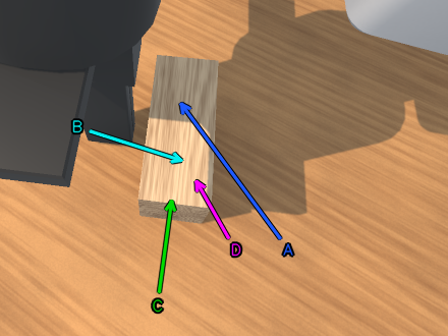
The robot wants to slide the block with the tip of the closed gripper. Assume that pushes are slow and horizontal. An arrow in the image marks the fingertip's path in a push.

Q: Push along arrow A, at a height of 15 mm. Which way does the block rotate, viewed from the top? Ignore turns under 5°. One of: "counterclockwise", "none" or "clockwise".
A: counterclockwise
